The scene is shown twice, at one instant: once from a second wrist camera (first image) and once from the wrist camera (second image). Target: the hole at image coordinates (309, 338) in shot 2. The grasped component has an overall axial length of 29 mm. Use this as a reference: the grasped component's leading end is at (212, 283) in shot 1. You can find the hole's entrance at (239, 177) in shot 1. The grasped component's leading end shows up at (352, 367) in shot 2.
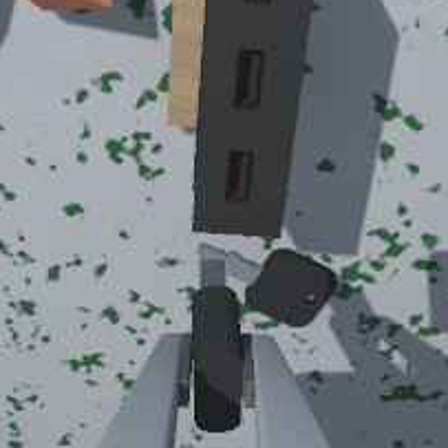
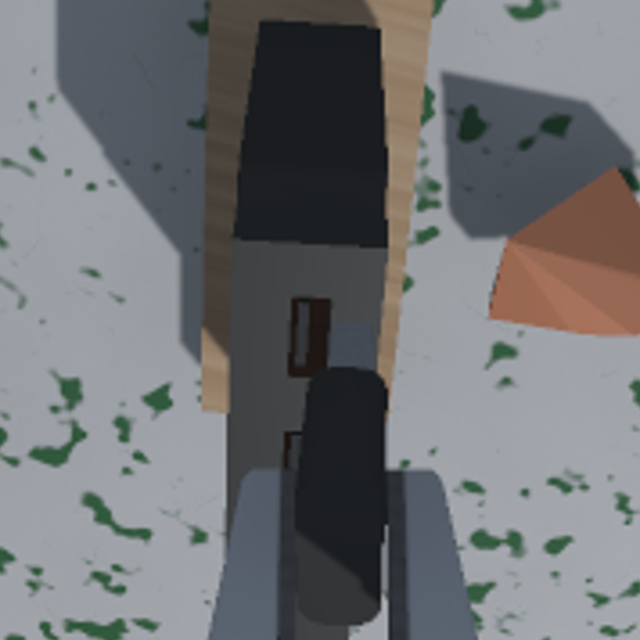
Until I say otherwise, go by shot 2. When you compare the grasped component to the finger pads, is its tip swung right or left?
Right

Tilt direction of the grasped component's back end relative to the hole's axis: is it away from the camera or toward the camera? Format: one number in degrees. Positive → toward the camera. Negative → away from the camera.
+1

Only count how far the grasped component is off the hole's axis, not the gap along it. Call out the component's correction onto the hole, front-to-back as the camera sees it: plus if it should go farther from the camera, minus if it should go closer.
+11.4 mm

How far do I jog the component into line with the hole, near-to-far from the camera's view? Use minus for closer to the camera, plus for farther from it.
+11.4 mm

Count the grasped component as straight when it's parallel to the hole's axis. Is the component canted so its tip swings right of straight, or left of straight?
Right

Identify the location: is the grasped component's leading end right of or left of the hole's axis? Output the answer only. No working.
Right

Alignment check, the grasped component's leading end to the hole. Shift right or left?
Left
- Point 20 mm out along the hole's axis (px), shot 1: (241, 231)
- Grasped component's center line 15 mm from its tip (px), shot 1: (215, 336)
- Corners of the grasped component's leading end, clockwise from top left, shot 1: (200, 258), (224, 258), (223, 308), (200, 308)
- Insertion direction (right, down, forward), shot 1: [0.02, -0.62, 0.78]
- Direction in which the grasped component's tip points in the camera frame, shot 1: [-0.02, -0.64, 0.77]
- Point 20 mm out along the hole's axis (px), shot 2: (305, 441)
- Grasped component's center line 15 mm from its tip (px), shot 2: (346, 456)
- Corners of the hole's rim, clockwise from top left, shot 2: (291, 296), (332, 298), (326, 378), (287, 376)
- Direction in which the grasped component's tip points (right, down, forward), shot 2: [0.02, -0.42, 0.91]
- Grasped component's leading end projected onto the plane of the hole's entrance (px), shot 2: (351, 263)
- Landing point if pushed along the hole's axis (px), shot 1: (213, 224)

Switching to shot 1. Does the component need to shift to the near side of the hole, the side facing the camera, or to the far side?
near

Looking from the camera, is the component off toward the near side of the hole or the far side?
Far side

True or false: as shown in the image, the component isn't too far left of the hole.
False

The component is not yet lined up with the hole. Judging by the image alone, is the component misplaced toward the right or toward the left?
Toward the left
